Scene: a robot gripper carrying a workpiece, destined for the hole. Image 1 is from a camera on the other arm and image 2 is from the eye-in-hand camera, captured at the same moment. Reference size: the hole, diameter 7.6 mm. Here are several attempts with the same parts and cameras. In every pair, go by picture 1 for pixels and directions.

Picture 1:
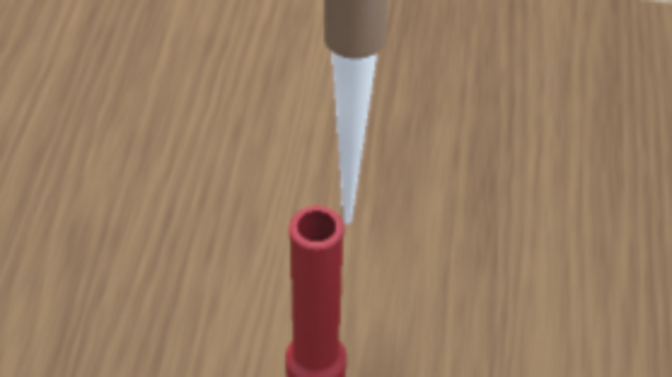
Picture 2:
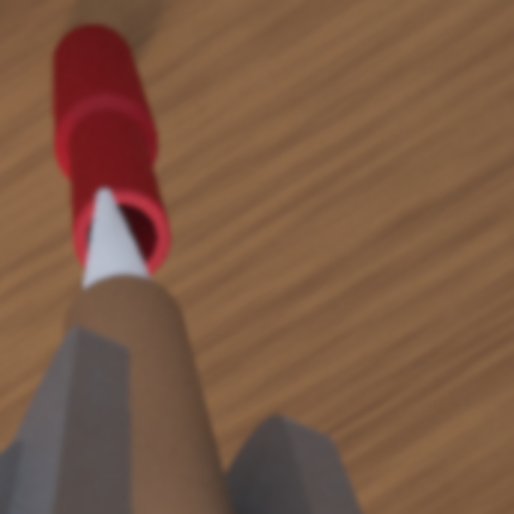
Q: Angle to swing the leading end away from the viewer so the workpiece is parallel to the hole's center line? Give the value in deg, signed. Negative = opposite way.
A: 0

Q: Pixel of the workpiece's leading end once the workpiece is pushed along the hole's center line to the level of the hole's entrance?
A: (346, 236)

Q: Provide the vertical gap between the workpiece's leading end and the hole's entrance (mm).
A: 5.0

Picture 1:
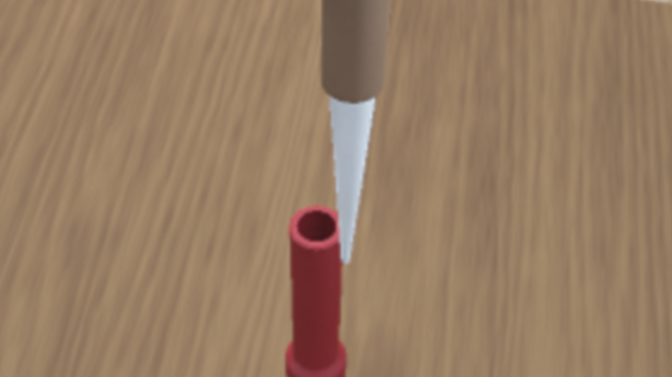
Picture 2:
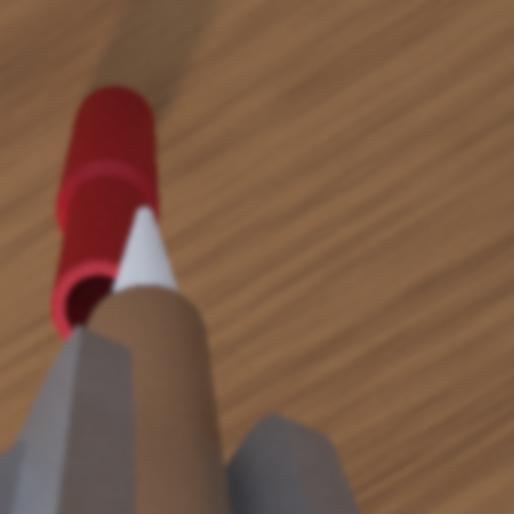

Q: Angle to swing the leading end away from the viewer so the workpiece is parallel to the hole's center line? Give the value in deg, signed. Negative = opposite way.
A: 0

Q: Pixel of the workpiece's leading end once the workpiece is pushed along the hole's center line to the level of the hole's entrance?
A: (344, 274)

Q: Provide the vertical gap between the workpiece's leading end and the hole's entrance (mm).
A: 4.5

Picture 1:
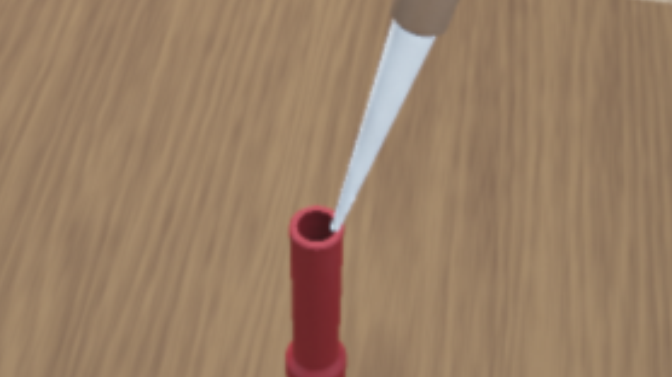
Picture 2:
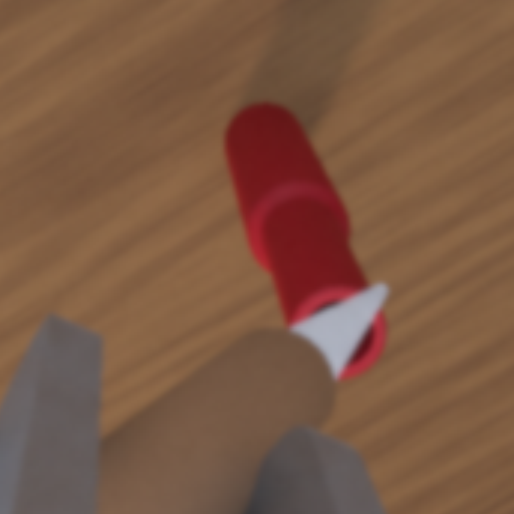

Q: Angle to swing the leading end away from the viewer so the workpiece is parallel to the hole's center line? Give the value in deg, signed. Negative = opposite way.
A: 11

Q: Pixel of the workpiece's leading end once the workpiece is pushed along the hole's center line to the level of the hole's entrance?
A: (334, 256)

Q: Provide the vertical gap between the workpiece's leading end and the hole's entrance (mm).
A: 8.6

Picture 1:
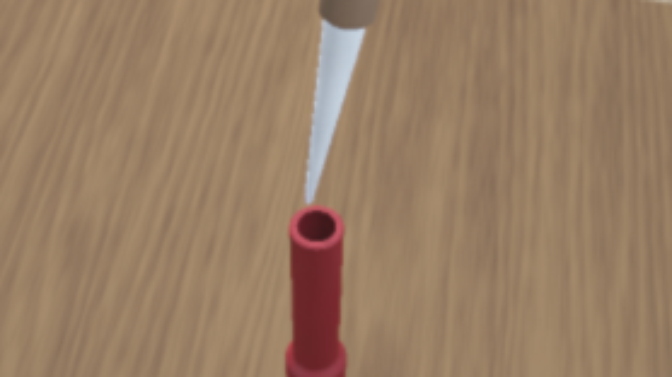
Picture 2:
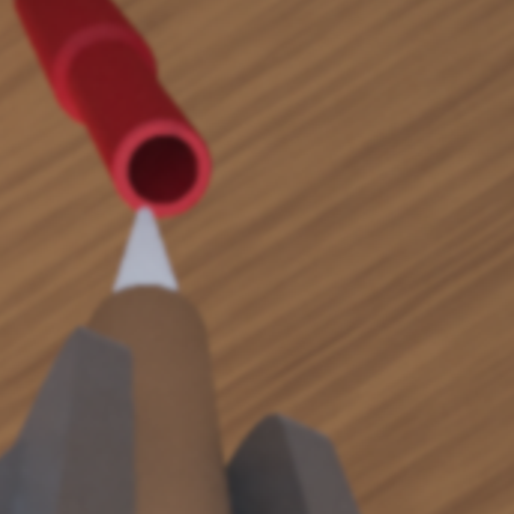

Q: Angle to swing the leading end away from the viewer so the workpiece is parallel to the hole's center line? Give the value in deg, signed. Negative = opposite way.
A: 4

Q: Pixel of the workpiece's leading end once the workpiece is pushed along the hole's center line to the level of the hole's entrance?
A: (308, 208)

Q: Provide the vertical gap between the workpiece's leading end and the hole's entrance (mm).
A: 2.2

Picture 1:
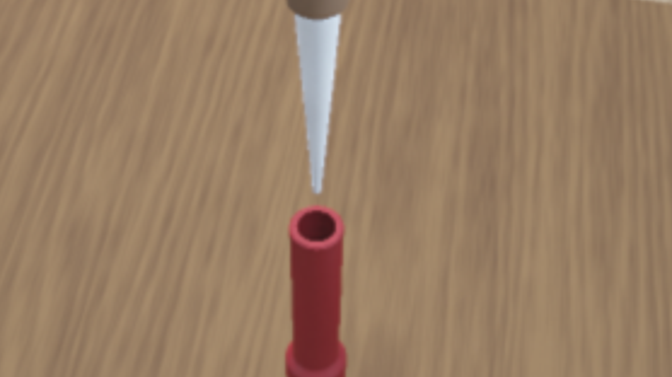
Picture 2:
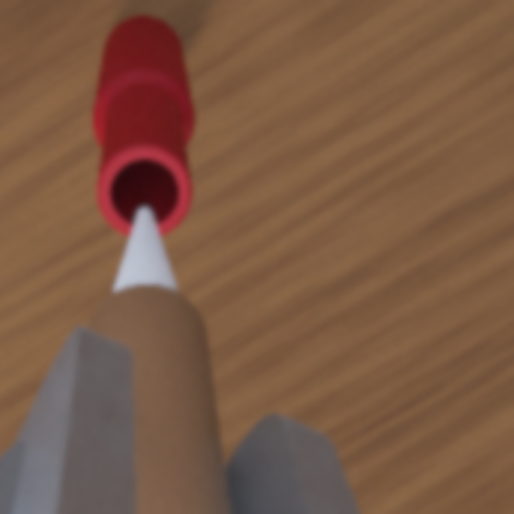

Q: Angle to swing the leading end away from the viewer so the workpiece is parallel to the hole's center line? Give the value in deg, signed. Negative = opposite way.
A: 0

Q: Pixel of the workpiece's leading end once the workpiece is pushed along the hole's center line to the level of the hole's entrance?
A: (316, 226)

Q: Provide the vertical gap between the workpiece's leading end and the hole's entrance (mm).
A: 10.8
